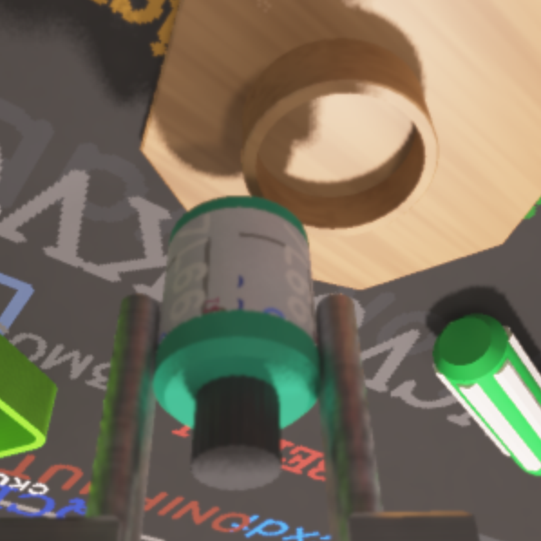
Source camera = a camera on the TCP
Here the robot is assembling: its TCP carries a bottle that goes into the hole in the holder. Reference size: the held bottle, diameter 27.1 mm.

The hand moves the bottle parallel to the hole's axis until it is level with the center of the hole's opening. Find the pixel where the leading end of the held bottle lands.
[240, 214]

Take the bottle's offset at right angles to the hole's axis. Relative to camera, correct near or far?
Near

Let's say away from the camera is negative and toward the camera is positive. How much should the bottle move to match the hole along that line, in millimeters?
+10.5 mm

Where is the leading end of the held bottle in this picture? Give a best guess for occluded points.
[239, 241]

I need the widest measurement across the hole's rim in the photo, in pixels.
170 px

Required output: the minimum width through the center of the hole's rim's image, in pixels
134 px

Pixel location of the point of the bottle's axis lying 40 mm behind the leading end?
[237, 419]

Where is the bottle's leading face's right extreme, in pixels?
[298, 237]

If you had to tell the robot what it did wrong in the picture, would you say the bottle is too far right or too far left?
I'd say it's too far left.

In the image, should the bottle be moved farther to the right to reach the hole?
Yes

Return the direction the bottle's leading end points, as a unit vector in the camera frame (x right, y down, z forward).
[-0.03, -0.71, 0.71]

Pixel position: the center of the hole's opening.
[340, 167]

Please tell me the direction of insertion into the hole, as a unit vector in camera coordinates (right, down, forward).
[-0.03, -0.71, 0.71]

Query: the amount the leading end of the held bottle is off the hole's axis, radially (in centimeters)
2.31 cm
